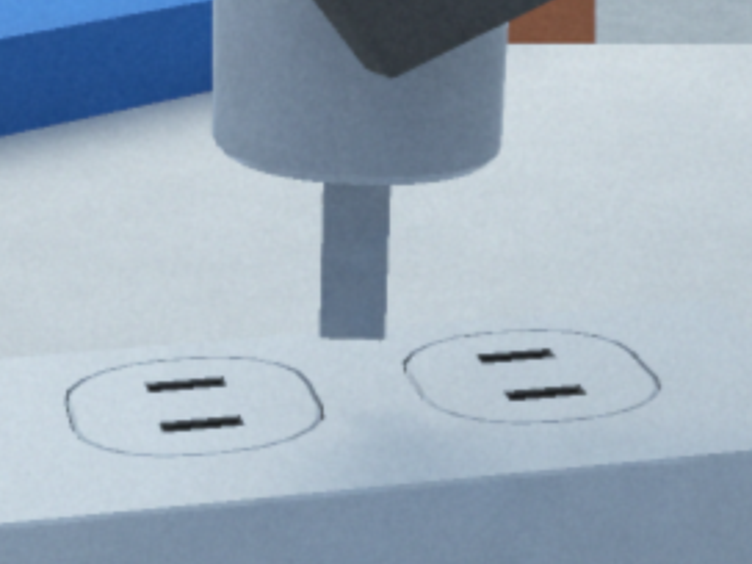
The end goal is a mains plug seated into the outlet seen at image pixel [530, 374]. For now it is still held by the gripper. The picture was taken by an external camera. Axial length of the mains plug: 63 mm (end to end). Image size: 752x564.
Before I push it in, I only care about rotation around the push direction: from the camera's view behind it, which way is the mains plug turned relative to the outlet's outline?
Clockwise
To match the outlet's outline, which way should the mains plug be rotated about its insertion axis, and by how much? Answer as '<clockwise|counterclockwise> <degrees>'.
counterclockwise 10
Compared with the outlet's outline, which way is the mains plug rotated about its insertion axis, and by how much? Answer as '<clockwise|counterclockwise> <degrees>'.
clockwise 10
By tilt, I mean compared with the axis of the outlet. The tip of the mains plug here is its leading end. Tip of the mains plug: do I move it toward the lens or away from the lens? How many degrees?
Toward the lens, 2°
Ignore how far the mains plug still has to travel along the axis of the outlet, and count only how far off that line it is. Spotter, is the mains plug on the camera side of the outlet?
Yes
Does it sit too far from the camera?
No.
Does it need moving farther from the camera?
Yes.
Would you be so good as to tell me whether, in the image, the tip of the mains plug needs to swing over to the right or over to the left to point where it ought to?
It needs to swing 4° over to the right.
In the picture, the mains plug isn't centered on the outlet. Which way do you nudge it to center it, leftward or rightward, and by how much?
Rightward, 17.8 mm
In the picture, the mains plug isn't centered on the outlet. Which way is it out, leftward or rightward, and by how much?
Leftward, 17.8 mm
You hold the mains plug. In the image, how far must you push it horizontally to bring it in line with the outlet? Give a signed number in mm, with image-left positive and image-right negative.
-17.8 mm
